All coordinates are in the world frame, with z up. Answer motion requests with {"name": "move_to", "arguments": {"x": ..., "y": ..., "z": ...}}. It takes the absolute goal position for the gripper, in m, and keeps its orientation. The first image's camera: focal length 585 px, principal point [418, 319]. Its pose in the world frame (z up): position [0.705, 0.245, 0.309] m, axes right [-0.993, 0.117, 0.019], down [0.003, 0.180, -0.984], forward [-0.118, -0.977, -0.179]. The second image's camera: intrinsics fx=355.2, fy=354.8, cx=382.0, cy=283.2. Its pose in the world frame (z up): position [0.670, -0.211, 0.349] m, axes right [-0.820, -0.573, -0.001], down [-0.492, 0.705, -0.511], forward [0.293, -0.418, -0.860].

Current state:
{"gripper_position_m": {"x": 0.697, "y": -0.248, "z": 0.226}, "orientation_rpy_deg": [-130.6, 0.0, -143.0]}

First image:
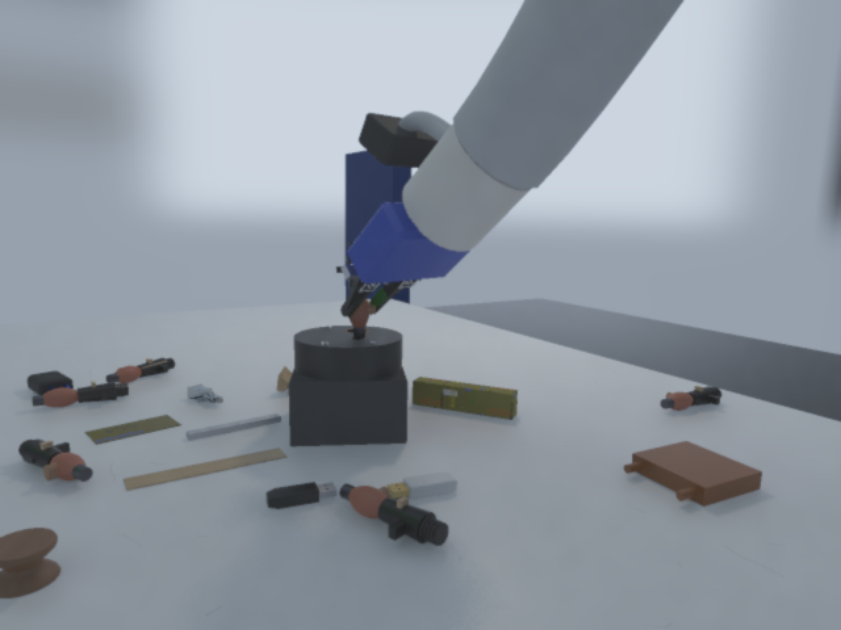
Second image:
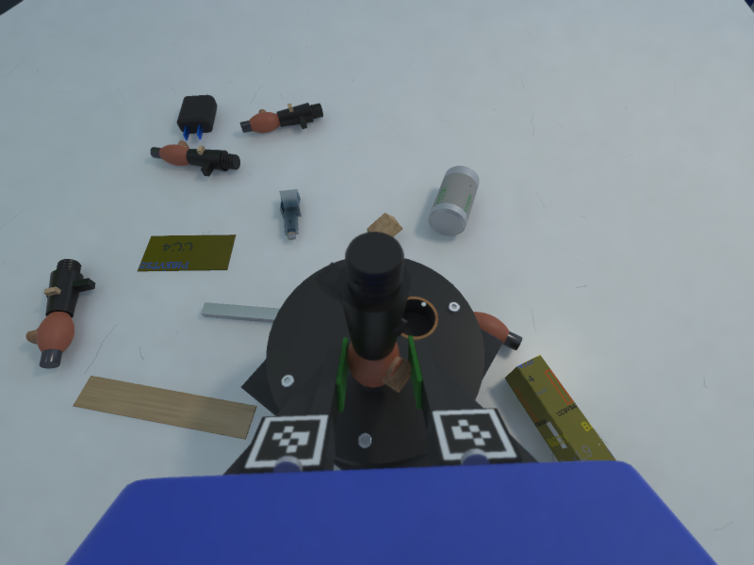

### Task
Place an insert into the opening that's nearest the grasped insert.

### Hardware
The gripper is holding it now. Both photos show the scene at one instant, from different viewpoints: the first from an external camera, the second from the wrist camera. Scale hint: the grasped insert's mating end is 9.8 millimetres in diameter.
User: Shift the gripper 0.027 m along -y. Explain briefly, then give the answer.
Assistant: Now at {"x": 0.697, "y": -0.248, "z": 0.226}
Move by {"x": 0.000, "y": -0.027, "z": 0.000}
x: 0.697 + 0.000 = 0.697
y: -0.248 - 0.027 = -0.275
z: 0.226 + 0.000 = 0.226
=> {"name": "move_to", "arguments": {"x": 0.697, "y": -0.275, "z": 0.226}}

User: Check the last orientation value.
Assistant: [-130.6, 0.0, -143.0]
